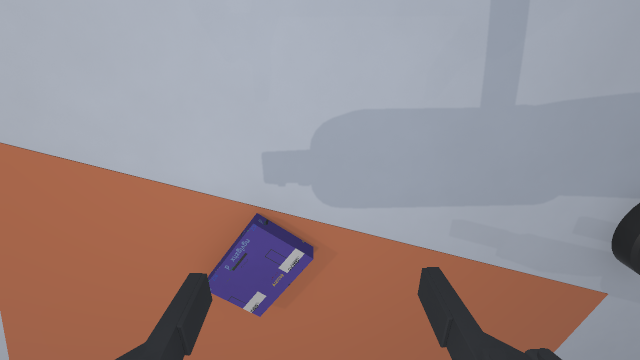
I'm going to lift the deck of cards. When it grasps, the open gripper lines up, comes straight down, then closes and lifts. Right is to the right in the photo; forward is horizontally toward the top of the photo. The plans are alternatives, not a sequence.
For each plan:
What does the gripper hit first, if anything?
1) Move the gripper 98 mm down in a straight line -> Nothing
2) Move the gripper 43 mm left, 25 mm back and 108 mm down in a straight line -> Nothing
